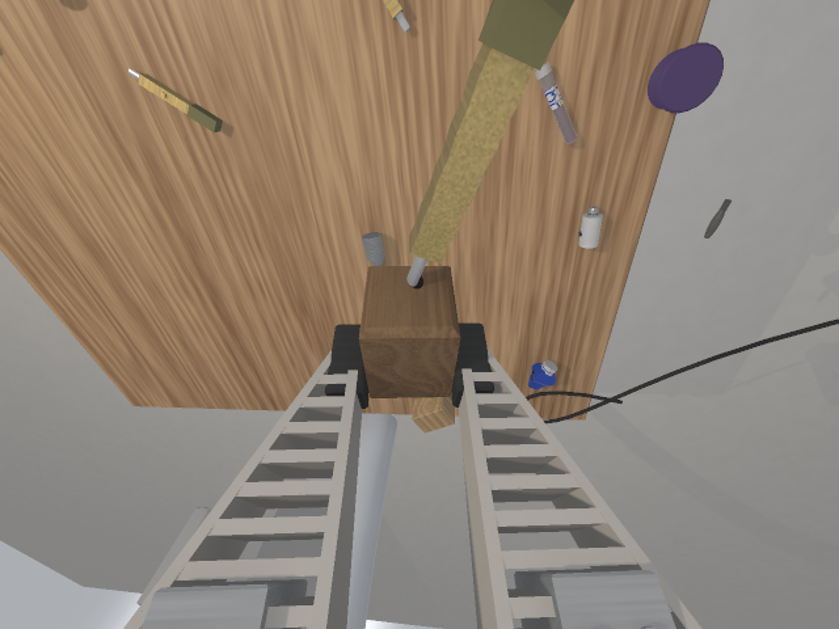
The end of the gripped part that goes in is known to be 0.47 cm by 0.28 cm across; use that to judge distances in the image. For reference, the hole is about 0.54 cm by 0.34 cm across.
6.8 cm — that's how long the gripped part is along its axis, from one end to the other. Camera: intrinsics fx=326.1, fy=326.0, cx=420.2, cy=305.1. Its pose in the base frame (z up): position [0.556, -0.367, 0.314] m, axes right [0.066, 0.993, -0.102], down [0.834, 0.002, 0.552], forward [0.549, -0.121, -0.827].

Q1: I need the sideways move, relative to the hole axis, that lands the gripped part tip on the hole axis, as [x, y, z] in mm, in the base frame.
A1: [0.1, 1.1, -0.3]
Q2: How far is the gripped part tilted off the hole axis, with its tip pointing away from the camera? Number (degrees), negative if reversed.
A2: -4
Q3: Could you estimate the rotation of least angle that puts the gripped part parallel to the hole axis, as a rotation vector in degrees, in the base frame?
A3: [4, 5, 17]
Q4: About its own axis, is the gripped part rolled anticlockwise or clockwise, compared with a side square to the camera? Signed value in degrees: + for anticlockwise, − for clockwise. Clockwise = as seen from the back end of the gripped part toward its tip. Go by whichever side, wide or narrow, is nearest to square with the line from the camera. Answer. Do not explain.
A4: 15
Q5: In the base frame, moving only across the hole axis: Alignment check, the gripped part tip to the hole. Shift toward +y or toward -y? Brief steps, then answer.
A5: Move to the right ≈ 1.2 mm, along [0.08, 0.99, -0.11]
Move further from the camera ≈ 0.2 mm, along [-0.23, -0.09, -0.97]
y: 1.2 × 0.99 + 0.2 × -0.09 = 1.2 mm
=> +y
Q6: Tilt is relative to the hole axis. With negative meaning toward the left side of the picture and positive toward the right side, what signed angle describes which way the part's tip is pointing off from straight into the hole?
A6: -18°
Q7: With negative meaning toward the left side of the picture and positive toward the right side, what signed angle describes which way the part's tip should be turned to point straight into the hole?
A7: +18°
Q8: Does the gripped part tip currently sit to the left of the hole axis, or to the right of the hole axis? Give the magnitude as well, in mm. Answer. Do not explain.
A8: left, 1.2 mm
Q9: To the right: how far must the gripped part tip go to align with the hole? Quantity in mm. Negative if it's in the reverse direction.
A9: 1.2
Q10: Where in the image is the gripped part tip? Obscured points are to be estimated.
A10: (412, 280)
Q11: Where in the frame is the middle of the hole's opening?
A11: (416, 281)
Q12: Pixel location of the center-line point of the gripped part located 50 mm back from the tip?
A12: (518, 29)
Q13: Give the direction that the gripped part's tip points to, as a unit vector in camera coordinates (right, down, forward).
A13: [-0.33, 0.69, 0.64]
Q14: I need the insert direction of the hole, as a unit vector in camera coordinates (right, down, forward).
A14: [-0.02, 0.69, 0.73]
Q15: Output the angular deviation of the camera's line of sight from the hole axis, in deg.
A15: 48°
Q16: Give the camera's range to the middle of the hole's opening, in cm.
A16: 8.1 cm
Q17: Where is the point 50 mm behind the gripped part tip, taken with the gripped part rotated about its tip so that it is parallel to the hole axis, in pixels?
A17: (412, 4)
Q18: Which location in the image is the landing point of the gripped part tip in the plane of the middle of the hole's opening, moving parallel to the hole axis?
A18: (412, 282)
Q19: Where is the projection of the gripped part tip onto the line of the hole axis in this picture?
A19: (416, 279)
